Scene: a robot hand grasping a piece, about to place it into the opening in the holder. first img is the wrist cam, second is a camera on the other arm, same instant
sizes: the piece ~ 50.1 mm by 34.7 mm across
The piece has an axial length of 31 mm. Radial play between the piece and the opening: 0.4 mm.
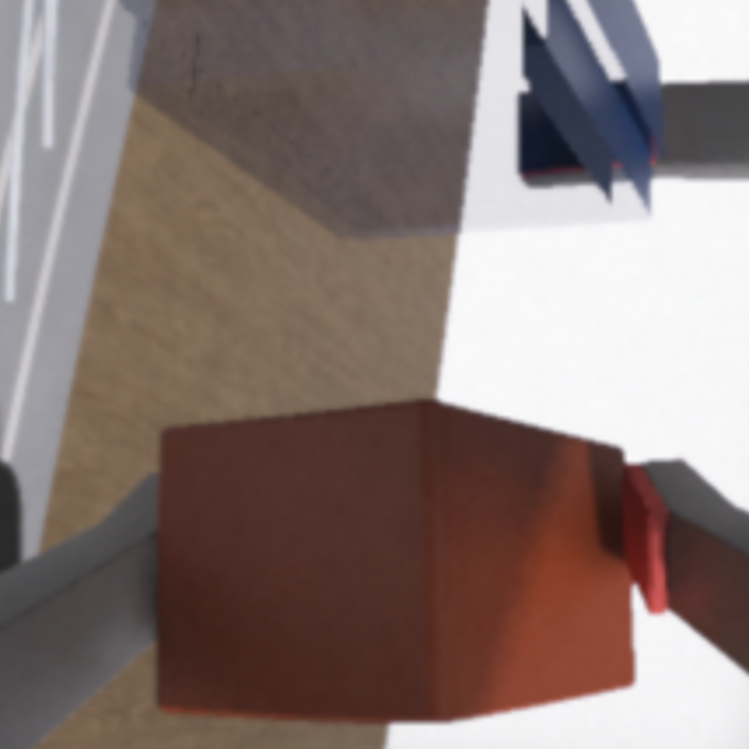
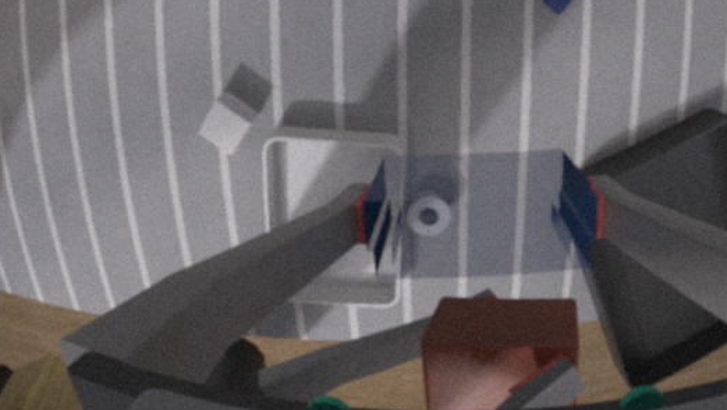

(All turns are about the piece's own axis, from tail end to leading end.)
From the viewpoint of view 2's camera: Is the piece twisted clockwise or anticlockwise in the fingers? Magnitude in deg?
clockwise, 30°
